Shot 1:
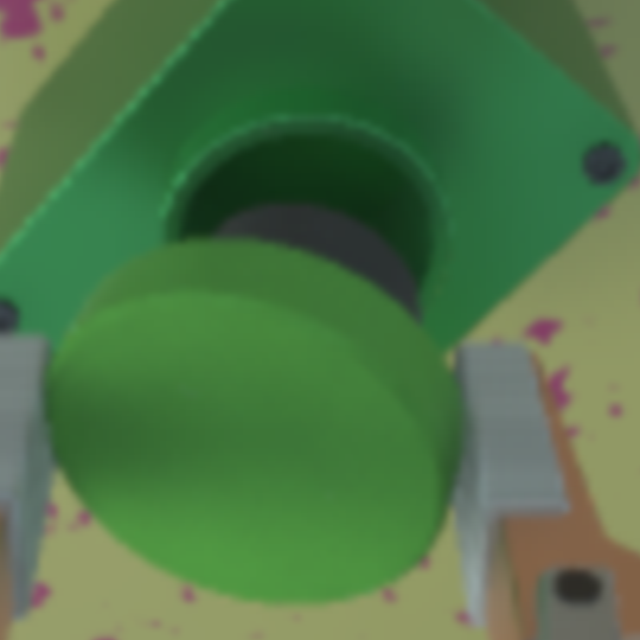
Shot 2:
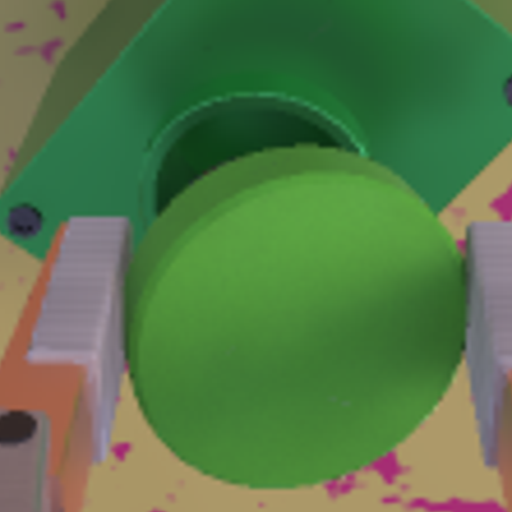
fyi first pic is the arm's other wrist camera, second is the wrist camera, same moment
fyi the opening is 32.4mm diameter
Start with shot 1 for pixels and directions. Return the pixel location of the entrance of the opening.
(306, 247)

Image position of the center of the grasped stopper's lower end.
(308, 299)

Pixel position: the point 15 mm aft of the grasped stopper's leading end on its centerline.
(274, 380)

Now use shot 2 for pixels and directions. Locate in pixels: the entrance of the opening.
(257, 200)

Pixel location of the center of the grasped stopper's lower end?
(254, 240)

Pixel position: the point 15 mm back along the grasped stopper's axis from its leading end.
(279, 288)

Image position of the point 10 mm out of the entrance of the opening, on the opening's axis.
(254, 234)

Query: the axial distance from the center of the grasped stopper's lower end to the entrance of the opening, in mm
12

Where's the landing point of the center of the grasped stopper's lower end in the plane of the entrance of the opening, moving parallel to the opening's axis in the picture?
(257, 200)

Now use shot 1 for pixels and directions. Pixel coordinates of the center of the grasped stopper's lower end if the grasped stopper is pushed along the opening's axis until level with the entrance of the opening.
(305, 248)

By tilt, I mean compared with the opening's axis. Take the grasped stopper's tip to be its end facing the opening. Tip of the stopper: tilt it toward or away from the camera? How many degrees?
Away, 5°

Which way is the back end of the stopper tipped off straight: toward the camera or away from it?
The back end is tipped away from the camera.

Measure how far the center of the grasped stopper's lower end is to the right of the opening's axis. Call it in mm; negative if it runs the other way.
0

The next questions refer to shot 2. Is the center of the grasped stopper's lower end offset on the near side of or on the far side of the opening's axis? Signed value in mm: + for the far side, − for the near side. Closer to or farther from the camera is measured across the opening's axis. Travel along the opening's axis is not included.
0
